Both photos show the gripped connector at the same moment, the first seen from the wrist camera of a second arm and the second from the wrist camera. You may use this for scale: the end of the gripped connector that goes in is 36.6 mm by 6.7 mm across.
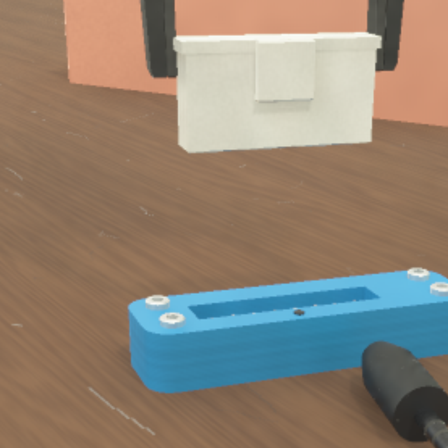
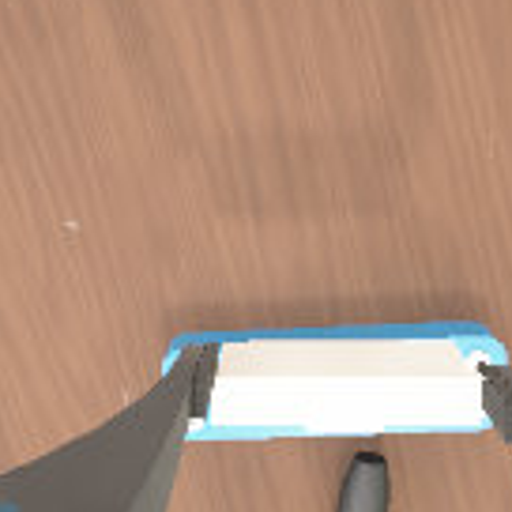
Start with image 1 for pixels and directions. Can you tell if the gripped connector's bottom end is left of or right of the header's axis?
Left
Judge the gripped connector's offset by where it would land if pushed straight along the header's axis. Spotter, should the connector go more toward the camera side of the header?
Yes
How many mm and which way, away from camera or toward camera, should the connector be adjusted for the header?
14.9 mm toward the camera.
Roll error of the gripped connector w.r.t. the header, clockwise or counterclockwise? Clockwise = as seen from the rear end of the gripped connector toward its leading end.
Clockwise
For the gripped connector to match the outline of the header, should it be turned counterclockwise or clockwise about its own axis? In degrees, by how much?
Counterclockwise, 2°
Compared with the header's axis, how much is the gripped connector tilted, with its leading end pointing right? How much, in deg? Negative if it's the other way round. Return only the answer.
1
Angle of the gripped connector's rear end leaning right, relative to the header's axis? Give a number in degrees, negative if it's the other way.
-1
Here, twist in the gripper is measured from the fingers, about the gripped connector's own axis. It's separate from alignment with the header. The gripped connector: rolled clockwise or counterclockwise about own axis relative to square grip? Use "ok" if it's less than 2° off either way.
Counterclockwise
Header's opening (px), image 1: (285, 302)
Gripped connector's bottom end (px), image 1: (276, 144)
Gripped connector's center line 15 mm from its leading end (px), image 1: (277, 60)
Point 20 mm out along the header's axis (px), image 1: (289, 197)
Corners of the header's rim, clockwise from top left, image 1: (186, 306), (364, 286), (381, 298), (199, 319)
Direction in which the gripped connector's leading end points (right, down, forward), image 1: [-0.02, 0.87, 0.50]
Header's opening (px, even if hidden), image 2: (312, 392)
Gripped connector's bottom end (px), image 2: (336, 360)
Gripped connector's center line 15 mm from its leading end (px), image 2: (343, 391)
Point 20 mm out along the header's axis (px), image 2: (317, 431)
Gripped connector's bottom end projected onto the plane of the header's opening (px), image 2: (327, 318)
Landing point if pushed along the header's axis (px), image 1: (273, 276)
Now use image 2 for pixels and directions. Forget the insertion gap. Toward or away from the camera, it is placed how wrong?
Too much toward the camera
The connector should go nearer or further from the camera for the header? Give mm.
Further, 14.2 mm.
